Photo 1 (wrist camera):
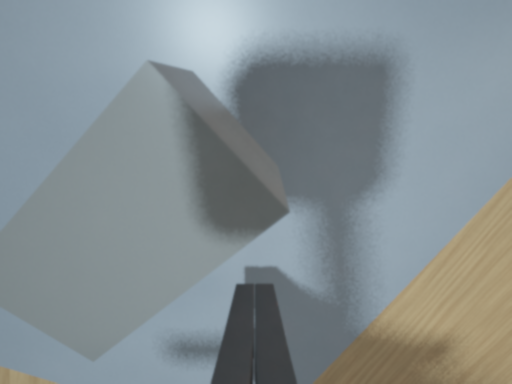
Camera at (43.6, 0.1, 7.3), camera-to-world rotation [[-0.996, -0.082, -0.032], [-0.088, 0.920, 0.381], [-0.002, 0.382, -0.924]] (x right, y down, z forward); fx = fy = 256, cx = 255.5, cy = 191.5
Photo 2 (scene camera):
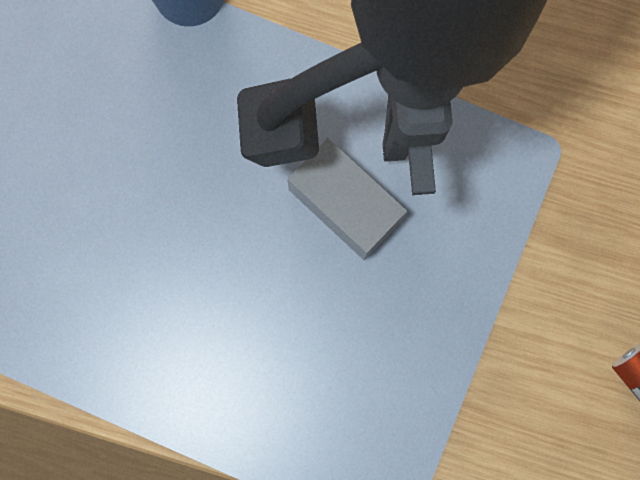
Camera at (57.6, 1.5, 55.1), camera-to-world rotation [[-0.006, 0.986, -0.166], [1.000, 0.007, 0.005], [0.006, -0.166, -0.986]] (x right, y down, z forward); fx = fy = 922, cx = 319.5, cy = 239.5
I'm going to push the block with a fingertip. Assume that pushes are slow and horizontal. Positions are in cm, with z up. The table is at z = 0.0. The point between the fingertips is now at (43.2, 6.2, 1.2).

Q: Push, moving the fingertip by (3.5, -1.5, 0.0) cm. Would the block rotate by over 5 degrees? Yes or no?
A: Yes
